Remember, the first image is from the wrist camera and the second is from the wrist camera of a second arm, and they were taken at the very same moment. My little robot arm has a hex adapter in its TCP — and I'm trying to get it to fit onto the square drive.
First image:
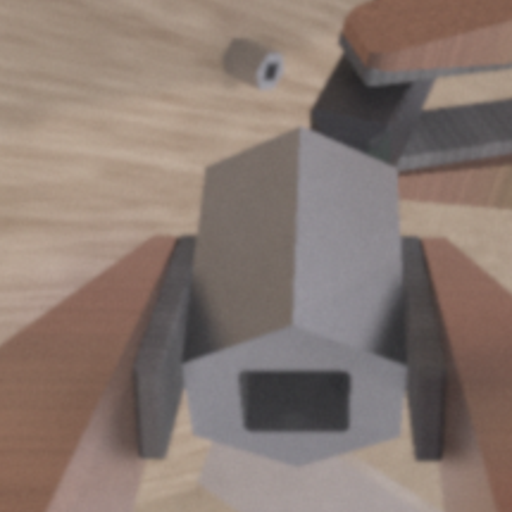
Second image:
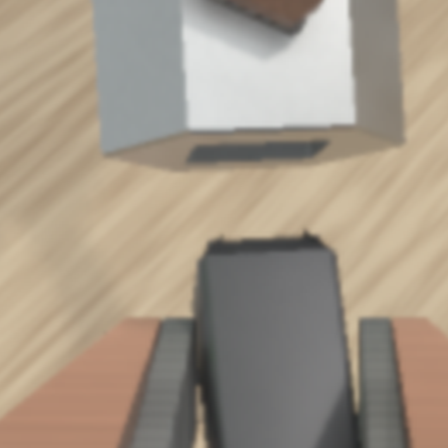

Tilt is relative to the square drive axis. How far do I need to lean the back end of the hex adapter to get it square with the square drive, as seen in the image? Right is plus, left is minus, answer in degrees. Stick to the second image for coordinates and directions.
-3°
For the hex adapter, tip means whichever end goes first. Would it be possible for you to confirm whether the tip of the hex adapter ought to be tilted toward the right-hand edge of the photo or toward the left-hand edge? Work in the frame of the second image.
It ought to be tilted toward the right-hand edge.
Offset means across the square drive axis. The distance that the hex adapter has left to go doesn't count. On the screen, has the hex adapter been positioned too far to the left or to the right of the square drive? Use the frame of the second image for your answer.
It has been positioned too far to the right.
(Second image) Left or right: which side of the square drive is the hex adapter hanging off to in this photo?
right
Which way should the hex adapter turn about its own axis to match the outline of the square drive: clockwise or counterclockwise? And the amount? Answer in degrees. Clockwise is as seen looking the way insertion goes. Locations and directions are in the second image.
0°
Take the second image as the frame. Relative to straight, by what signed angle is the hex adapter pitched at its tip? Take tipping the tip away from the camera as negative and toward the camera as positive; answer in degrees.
-19°
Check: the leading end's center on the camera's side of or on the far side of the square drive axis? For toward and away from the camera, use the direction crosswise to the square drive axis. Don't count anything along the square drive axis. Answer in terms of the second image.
Far side
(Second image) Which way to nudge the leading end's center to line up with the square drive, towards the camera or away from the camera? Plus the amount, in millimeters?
2 mm towards
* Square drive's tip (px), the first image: (343, 160)
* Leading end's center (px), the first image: (301, 204)
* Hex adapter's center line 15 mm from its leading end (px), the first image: (298, 315)
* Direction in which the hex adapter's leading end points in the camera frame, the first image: [0.01, -0.74, 0.67]
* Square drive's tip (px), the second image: (259, 253)
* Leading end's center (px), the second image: (256, 152)
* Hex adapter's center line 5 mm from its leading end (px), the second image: (252, 84)
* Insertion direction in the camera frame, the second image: [0.11, 0.94, -0.33]
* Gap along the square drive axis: 9 mm
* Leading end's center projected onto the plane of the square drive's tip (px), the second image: (268, 262)
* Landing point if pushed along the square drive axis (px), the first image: (329, 151)
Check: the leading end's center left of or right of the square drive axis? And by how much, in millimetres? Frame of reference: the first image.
2 mm left
